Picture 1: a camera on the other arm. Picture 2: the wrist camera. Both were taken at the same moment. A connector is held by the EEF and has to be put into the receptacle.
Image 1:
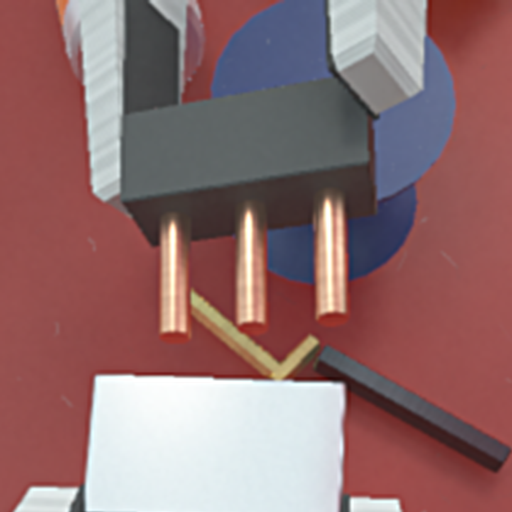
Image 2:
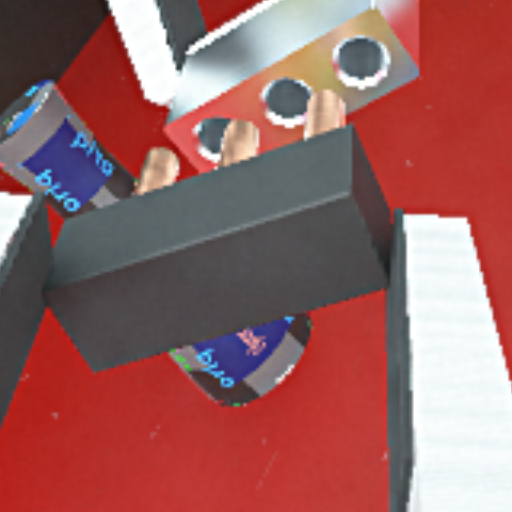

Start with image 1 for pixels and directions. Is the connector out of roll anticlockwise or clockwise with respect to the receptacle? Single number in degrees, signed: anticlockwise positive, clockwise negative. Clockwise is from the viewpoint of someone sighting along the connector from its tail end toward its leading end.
-12

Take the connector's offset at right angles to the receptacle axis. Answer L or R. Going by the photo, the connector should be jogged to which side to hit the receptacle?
L

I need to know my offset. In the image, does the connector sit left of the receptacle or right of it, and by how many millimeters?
Right of it, 4 mm

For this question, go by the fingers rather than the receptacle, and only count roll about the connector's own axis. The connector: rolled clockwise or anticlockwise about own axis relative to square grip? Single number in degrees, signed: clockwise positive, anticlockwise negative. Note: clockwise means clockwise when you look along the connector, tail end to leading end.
-24

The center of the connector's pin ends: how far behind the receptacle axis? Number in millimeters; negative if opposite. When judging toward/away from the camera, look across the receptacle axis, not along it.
-4

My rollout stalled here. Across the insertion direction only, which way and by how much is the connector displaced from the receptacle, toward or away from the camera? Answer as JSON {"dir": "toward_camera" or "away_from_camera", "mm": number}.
{"dir": "toward_camera", "mm": 4}

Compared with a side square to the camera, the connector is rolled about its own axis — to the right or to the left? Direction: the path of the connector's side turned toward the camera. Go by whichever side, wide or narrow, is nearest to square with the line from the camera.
left

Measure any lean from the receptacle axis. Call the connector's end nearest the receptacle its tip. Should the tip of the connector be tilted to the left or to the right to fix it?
The tip should be tilted to the left.

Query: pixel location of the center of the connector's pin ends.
(252, 328)

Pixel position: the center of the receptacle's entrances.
(222, 397)

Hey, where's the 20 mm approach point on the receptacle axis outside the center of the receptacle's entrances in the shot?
(229, 276)

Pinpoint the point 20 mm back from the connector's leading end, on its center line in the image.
(250, 204)

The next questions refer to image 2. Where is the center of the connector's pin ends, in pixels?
(242, 135)

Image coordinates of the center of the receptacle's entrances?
(287, 102)

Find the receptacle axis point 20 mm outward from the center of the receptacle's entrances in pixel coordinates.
(274, 186)

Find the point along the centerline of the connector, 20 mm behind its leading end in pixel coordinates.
(226, 218)

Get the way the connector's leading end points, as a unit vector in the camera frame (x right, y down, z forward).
[0.06, -0.61, 0.79]

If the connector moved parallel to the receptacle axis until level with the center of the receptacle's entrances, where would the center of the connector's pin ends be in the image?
(249, 97)

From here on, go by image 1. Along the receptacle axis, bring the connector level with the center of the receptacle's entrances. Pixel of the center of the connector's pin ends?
(248, 388)

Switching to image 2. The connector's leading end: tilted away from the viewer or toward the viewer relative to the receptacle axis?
away

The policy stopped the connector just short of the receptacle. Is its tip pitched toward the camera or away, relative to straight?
Its tip is pitched away from the camera.
